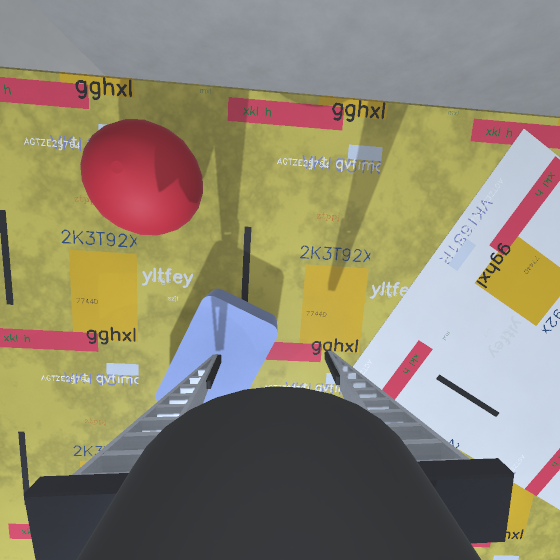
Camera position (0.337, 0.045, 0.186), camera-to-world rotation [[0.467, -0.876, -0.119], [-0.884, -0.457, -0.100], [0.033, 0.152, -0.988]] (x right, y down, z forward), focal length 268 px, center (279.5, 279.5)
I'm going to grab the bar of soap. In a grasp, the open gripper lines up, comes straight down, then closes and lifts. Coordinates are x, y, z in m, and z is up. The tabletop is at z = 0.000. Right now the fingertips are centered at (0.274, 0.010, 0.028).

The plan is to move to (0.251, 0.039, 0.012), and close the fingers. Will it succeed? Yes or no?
Yes

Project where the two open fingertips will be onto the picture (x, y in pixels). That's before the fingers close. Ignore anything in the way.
(172, 358) and (266, 355)

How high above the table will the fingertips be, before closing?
0.012 m
